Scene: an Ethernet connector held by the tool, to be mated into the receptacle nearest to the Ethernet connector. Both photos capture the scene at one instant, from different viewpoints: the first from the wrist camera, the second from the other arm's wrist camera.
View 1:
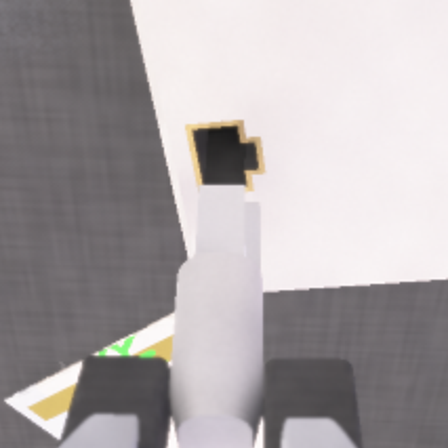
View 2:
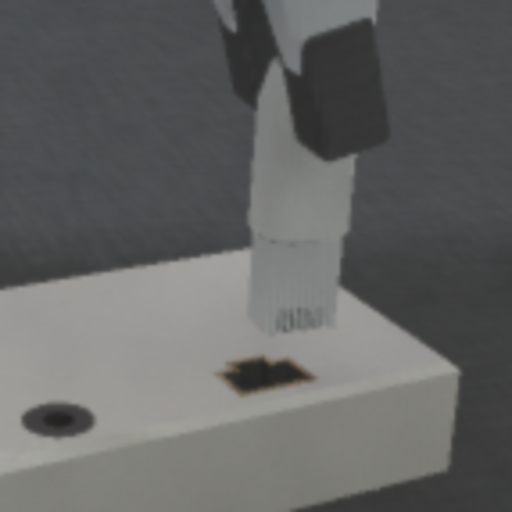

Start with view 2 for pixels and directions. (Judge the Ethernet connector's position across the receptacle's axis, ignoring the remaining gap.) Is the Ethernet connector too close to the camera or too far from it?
Too far
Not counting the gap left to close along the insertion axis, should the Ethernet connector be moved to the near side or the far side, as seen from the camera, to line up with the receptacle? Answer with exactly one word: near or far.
near
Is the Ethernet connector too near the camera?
No
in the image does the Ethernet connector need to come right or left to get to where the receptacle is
left
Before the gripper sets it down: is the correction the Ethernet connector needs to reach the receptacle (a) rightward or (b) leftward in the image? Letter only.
b
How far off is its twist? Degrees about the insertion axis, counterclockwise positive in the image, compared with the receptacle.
-7
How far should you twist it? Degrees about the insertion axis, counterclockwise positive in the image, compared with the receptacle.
+7
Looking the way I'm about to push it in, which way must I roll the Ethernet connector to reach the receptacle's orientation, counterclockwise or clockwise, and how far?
Counterclockwise, 7°.
